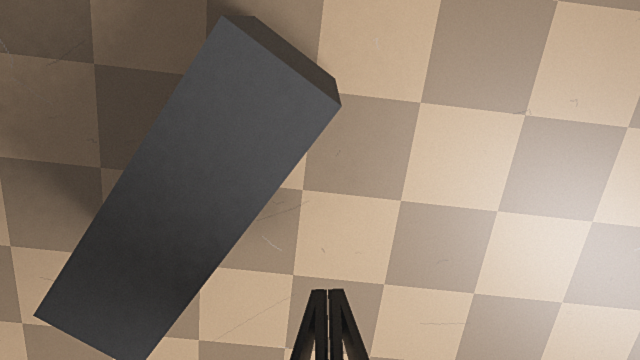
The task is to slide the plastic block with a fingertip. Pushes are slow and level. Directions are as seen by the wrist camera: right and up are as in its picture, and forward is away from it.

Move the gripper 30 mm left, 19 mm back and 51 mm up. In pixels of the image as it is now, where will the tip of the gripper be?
(163, 47)

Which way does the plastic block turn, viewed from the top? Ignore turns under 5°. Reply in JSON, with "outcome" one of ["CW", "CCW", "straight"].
{"outcome": "CCW"}
